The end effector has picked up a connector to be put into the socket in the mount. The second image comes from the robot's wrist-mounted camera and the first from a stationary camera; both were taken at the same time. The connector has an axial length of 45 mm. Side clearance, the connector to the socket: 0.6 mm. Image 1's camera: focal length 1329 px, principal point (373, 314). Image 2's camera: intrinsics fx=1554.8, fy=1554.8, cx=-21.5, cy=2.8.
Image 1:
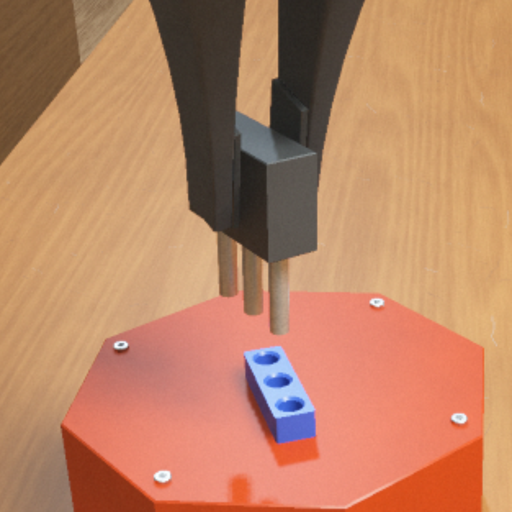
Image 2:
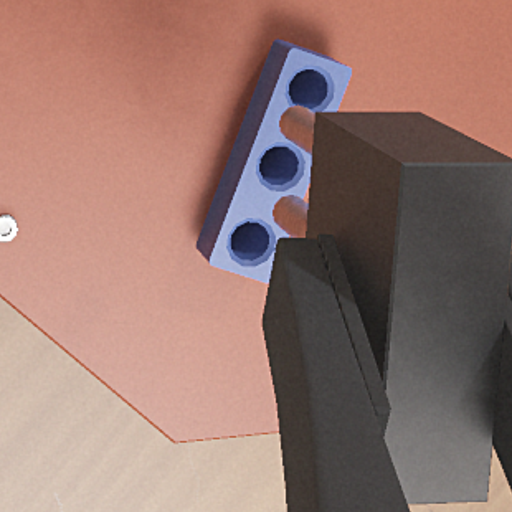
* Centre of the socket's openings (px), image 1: (278, 380)
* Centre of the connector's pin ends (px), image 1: (253, 311)
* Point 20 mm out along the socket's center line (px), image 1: (273, 310)
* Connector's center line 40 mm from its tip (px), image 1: (249, 155)
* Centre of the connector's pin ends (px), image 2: (289, 212)
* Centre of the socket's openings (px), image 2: (280, 166)
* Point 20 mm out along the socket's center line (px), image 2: (328, 204)
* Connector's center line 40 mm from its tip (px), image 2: (424, 319)
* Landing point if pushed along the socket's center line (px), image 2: (241, 169)
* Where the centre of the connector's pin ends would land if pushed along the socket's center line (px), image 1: (259, 388)

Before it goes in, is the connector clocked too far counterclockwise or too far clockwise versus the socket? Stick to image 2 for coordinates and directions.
counterclockwise

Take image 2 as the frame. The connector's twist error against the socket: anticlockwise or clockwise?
The twist error is anticlockwise.

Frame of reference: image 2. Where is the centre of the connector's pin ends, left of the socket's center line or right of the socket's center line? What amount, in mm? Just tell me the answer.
Left, 5.9 mm

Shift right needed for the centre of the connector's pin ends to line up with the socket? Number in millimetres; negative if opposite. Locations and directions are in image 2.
5.9

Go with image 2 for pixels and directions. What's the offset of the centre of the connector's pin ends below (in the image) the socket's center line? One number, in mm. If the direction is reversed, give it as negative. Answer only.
0.2

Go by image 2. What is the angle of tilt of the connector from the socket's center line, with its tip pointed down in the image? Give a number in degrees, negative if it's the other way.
0

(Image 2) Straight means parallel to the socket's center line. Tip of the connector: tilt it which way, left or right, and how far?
2° to the right

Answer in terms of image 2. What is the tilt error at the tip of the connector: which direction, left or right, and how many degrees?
Left, 2°
